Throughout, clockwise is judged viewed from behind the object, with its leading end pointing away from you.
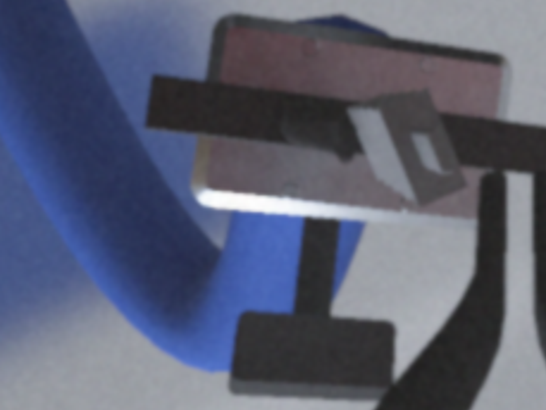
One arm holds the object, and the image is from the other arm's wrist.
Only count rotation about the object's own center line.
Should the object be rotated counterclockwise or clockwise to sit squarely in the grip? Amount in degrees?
counterclockwise, 30.2°
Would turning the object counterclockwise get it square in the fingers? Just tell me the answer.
yes
